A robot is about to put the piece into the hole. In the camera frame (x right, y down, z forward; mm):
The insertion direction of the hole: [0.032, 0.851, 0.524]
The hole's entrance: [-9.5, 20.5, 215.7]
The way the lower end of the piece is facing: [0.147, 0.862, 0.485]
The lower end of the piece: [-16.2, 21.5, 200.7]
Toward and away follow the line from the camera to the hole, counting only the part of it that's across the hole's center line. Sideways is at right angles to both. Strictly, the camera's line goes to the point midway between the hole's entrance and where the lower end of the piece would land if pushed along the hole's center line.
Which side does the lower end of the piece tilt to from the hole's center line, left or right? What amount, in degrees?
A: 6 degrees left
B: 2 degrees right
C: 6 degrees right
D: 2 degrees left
C

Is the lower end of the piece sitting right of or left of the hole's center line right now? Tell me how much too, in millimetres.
7.8 mm left

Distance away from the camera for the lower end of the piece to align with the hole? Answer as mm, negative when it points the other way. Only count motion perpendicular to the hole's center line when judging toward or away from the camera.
12.5

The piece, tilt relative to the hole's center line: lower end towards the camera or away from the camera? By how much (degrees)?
3 degrees towards
